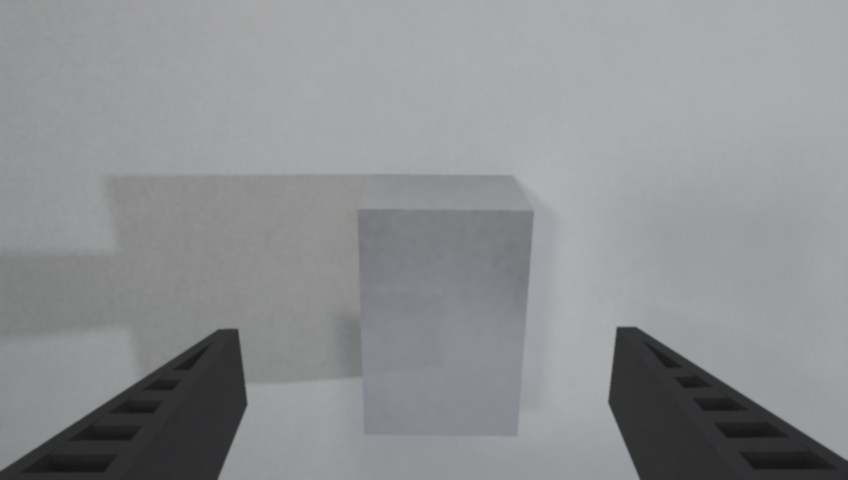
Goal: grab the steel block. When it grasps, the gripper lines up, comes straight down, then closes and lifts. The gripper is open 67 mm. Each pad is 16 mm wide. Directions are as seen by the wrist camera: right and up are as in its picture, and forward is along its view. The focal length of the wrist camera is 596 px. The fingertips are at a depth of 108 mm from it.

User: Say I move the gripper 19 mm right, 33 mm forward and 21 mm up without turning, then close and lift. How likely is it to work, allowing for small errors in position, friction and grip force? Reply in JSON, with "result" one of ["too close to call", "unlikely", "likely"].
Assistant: {"result": "too close to call"}
